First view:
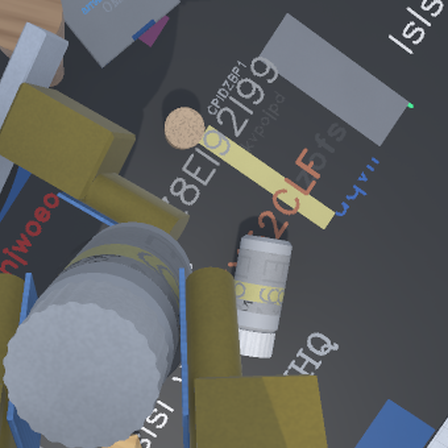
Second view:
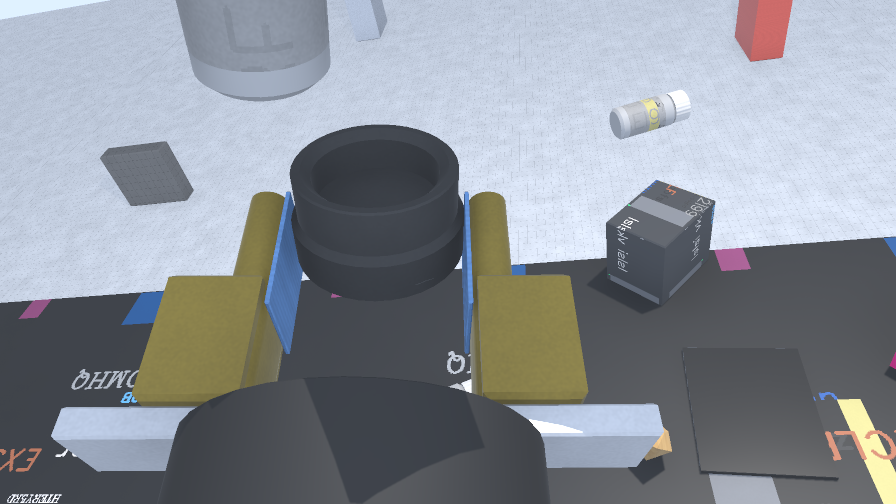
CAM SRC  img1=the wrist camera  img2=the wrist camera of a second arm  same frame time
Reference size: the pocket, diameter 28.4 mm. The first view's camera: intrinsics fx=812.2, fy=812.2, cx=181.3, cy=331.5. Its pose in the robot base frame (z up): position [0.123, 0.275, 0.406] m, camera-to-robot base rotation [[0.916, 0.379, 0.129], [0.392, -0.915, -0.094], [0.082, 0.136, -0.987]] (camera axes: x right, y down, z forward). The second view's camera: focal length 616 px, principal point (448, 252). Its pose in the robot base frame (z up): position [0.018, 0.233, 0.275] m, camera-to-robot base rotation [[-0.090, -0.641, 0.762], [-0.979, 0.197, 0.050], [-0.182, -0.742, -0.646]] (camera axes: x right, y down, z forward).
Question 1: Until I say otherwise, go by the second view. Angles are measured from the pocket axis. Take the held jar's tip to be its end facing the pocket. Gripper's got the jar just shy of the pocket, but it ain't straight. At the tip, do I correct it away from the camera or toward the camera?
Toward

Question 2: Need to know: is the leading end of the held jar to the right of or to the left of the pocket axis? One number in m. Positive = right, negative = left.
-0.0195

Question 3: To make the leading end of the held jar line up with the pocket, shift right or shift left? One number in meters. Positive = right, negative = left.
0.0195

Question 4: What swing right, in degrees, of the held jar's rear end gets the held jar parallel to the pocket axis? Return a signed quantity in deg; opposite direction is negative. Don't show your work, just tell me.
-2

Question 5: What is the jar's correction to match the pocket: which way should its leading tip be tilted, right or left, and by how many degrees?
Right, 2 degrees

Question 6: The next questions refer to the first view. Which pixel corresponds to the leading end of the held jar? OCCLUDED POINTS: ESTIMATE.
(135, 277)

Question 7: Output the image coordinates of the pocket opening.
(117, 327)

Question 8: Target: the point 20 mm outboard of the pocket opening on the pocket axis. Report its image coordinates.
(110, 355)

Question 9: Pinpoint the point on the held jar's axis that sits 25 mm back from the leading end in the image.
(116, 312)

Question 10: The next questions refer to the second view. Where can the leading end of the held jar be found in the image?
(264, 72)

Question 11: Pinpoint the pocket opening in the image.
(375, 164)

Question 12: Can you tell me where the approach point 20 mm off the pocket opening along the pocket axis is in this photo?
(368, 77)

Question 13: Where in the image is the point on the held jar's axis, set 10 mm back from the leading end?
(256, 20)

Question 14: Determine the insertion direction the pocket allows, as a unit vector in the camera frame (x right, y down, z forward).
[-0.01, 0.77, 0.64]

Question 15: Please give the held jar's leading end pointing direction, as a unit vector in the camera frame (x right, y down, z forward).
[-0.07, 0.71, 0.70]

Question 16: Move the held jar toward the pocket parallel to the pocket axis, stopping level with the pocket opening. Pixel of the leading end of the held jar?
(283, 172)

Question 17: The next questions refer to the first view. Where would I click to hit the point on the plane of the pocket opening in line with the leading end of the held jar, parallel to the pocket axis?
(140, 254)

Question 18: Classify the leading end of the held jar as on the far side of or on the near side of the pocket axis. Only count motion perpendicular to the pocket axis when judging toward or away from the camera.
near side

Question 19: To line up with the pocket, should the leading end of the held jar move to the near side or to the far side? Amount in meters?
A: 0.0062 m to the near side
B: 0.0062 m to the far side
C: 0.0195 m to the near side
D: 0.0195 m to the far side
D

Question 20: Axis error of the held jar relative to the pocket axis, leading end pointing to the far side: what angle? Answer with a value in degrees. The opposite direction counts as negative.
-2

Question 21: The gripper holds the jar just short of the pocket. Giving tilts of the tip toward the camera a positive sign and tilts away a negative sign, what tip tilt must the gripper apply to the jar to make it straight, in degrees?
-2°
